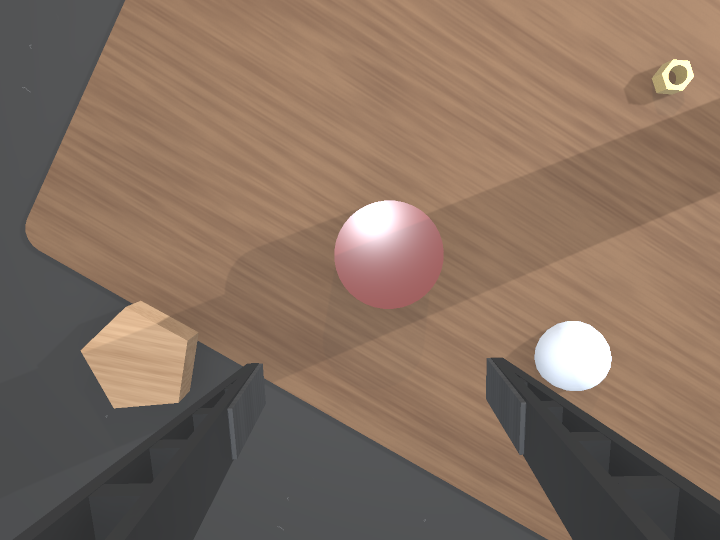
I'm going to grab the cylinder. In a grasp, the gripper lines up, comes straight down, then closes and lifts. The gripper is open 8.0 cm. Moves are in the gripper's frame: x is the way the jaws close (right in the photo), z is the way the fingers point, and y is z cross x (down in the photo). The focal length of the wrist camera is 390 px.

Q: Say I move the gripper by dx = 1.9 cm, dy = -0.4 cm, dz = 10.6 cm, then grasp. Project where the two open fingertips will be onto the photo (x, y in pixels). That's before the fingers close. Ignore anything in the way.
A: (337, 301) and (465, 297)

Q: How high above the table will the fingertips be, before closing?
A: 1.3 cm

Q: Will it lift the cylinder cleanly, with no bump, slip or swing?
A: No.

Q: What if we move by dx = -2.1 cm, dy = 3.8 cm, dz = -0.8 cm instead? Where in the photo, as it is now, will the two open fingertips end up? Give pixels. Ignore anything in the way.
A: (208, 492) and (430, 489)

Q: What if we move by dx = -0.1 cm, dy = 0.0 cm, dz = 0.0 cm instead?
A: (261, 383) and (482, 378)

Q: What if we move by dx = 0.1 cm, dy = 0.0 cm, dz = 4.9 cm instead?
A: (292, 338) and (457, 333)

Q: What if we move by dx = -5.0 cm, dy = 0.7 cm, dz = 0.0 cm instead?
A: (132, 404) and (348, 399)

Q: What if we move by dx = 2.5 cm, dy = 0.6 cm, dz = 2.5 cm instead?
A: (338, 368) and (528, 363)

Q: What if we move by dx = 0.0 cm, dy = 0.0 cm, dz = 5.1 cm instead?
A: (291, 337) and (455, 332)

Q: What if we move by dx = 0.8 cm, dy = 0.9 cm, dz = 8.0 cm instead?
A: (316, 334) and (457, 330)

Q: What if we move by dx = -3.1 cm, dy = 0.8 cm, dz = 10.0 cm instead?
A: (258, 323) and (387, 320)
